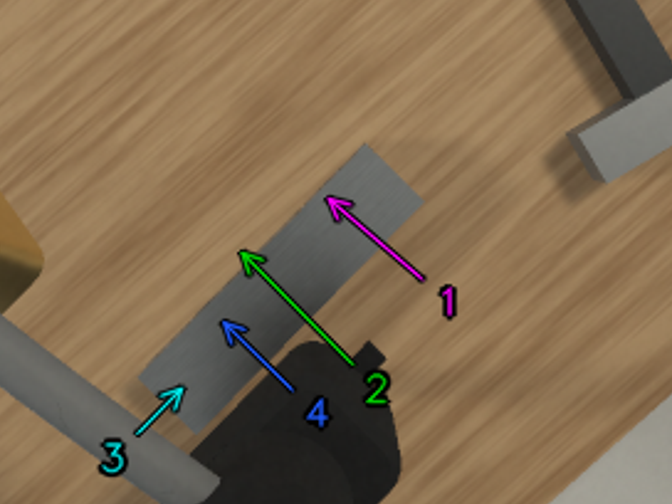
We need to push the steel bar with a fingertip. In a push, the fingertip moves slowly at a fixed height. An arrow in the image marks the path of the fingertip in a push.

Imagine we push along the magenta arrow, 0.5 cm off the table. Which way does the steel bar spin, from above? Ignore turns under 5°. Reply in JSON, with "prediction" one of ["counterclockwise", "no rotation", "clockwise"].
{"prediction": "counterclockwise"}
